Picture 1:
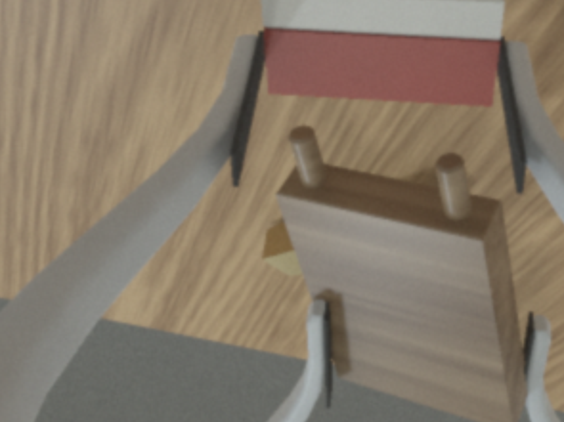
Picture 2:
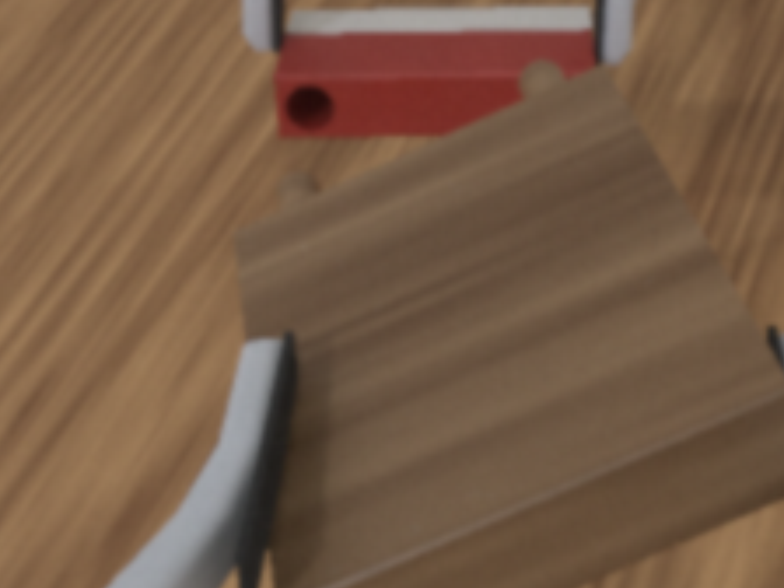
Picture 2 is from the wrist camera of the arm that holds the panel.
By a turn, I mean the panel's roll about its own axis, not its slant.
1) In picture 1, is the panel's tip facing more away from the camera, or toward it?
Toward
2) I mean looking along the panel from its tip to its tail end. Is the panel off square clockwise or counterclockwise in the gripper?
Clockwise
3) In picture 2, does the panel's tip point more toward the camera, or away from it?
Away
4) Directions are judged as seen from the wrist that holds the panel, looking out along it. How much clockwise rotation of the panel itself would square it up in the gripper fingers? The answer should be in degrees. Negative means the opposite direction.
20.9
